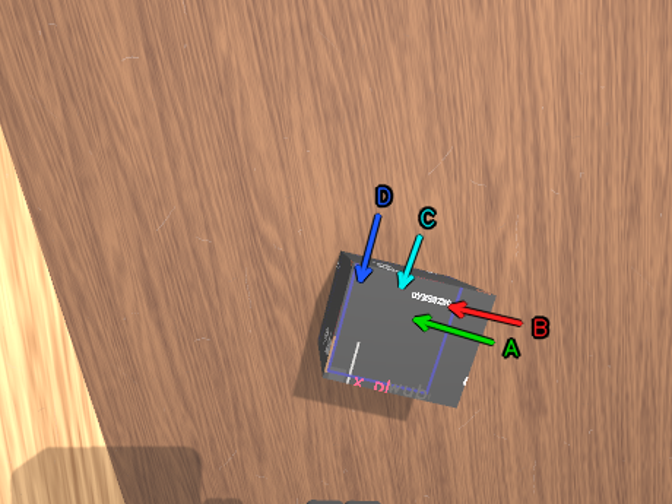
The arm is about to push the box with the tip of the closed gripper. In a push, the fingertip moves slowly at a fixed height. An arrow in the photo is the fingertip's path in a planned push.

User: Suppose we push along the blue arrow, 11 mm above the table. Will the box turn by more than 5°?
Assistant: Yes
